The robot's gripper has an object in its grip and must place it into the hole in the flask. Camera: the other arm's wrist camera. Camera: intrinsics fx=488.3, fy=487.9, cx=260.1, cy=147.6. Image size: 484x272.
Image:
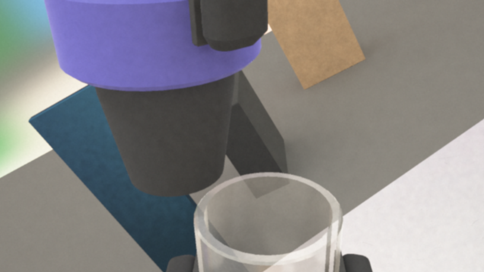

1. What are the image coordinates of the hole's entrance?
(268, 211)

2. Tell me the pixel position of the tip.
(177, 169)

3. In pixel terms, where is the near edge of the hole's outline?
(276, 254)

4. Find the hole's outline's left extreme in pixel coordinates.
(204, 216)

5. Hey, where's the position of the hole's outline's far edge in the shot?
(261, 176)

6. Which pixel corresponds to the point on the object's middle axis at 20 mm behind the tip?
(165, 72)

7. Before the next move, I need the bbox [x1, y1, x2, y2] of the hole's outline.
[204, 176, 332, 254]

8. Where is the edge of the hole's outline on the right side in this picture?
(330, 206)

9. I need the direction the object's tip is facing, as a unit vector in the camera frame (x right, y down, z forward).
[0.02, 0.87, 0.50]

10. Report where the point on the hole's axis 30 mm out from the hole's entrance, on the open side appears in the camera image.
(266, 58)

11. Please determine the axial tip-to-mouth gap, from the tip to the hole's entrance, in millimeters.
6

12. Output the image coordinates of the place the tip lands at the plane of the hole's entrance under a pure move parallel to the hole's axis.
(180, 193)

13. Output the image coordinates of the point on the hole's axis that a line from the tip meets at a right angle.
(267, 186)

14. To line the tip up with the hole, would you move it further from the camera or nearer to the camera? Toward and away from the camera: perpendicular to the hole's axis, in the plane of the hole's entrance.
Nearer

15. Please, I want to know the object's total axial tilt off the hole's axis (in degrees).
0
